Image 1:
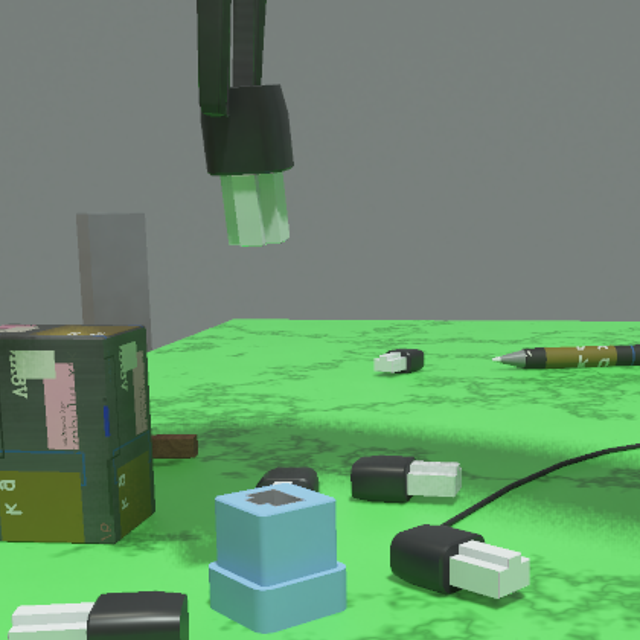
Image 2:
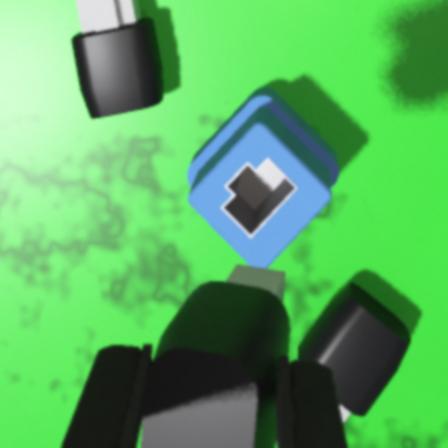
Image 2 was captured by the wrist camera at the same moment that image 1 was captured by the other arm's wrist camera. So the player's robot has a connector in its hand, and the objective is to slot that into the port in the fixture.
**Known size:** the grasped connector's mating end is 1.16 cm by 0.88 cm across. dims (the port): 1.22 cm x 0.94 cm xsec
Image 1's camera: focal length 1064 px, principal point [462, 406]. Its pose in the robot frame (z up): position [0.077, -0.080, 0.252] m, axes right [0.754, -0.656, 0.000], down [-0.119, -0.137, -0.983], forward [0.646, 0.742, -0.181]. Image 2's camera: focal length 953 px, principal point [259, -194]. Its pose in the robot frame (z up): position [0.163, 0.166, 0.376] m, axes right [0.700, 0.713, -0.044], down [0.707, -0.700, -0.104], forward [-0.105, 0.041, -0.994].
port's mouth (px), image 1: [274, 497]
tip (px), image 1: [259, 242]
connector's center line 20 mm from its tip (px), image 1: [248, 147]
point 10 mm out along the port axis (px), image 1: [273, 454]
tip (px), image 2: [257, 313]
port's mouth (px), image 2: [259, 197]
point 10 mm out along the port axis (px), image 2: [256, 214]
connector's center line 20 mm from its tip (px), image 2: [224, 379]
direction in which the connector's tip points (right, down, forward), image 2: [0.18, 0.15, 0.97]
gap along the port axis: 56.6 mm
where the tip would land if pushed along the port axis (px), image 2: [271, 186]
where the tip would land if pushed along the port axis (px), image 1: [268, 494]

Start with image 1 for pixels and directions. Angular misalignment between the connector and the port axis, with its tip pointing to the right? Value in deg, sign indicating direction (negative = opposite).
5

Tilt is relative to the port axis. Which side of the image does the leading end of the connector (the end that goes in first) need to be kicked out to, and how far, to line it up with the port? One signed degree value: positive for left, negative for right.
5°

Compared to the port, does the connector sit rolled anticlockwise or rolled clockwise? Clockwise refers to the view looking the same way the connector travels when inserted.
anticlockwise

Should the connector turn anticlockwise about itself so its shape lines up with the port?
no

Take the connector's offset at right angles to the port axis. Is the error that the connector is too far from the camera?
Yes

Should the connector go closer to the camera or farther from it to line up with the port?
Closer

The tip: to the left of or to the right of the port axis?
left

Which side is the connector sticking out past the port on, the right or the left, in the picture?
left

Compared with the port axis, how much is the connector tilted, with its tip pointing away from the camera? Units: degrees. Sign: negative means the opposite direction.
7

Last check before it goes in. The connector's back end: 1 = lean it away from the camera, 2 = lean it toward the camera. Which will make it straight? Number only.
1
